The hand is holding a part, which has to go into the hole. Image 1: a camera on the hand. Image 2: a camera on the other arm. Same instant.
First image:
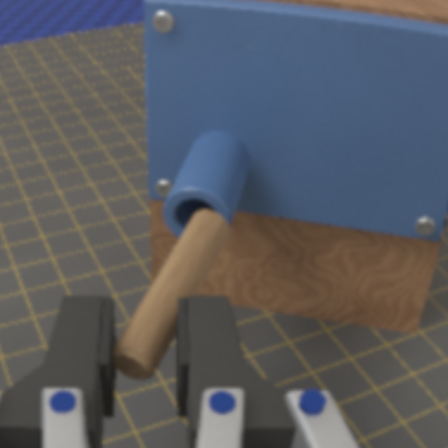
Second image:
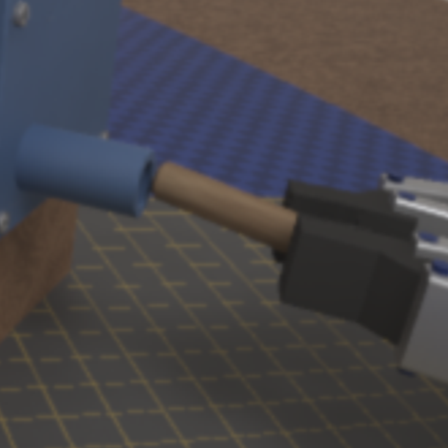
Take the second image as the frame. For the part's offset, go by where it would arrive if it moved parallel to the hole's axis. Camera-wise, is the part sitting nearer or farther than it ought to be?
farther
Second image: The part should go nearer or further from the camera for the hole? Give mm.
Nearer, 3.9 mm.
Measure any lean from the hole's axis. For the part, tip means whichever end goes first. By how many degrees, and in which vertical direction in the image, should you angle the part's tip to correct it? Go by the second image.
9° down
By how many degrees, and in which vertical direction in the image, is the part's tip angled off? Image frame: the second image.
9° up
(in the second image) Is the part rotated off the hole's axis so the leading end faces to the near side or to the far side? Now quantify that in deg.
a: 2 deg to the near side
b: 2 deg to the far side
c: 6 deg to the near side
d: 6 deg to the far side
d
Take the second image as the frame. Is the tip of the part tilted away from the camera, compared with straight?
Yes
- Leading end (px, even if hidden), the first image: (212, 223)
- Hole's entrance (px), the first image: (196, 218)
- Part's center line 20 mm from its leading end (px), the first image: (179, 281)
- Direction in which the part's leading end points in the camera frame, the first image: [0.40, -0.65, 0.65]
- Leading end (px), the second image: (158, 178)
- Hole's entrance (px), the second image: (145, 184)
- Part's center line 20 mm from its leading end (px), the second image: (235, 210)
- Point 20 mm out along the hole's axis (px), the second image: (229, 204)
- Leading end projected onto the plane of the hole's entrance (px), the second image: (151, 176)
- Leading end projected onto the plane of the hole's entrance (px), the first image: (214, 219)
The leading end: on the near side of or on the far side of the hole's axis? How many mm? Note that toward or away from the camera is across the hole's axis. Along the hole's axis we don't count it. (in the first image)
1.7 mm to the near side
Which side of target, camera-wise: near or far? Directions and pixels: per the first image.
Near.
